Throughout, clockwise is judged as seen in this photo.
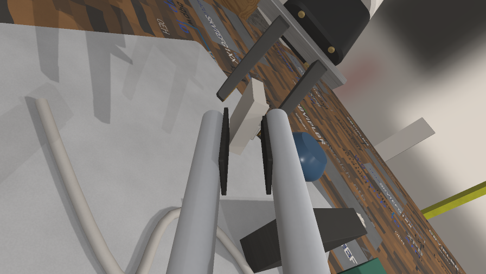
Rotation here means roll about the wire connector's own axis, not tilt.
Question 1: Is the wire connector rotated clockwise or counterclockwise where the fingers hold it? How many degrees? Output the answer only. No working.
clockwise, 27°

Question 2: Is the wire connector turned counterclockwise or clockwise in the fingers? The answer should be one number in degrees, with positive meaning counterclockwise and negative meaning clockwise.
-27
